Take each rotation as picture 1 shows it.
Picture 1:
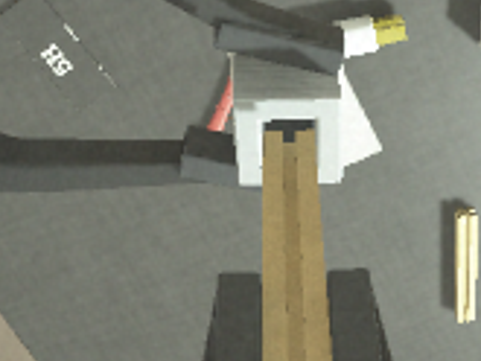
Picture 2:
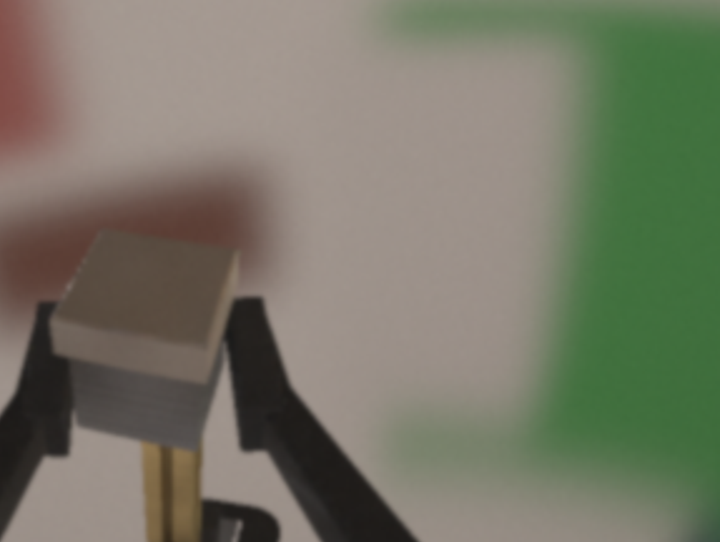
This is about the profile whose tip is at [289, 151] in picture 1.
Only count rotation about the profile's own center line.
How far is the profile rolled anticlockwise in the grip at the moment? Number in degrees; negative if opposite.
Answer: 0
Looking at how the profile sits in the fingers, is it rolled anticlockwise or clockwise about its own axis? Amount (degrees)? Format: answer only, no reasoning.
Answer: 0°
